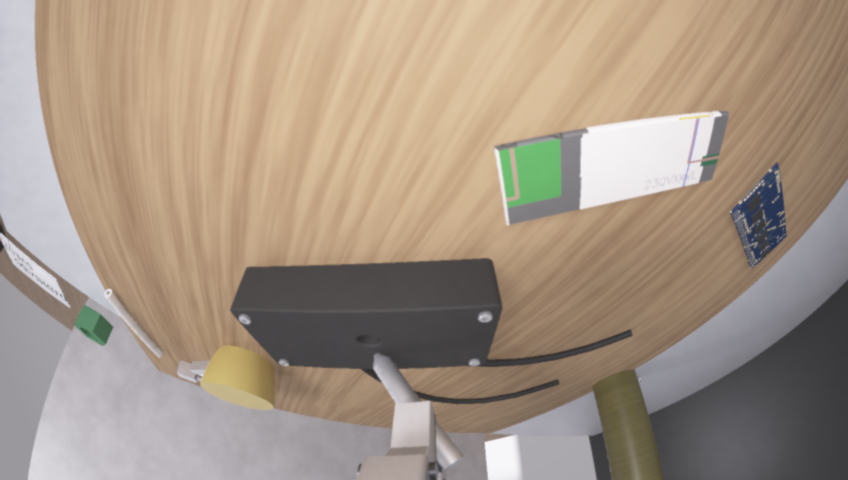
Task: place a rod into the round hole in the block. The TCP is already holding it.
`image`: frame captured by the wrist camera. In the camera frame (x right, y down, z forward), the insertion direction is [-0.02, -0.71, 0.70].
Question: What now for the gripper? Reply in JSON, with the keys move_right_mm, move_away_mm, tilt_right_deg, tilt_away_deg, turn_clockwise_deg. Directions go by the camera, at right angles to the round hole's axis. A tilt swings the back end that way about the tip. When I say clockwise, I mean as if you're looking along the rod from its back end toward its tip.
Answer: {"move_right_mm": -3.4, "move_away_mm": -10.2, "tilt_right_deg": -30, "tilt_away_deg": 14, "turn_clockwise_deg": 0}
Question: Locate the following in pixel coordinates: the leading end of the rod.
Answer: (376, 355)
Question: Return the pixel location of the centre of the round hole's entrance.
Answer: (368, 341)
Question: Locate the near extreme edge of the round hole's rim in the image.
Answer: (369, 335)
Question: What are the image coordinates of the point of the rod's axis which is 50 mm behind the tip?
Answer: (452, 461)
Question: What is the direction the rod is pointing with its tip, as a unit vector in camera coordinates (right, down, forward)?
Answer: [-0.54, -0.50, 0.67]
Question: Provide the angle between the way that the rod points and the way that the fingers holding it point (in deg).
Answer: 33°
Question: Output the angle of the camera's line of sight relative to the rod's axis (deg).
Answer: 58°
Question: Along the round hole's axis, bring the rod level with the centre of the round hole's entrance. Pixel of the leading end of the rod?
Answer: (377, 353)
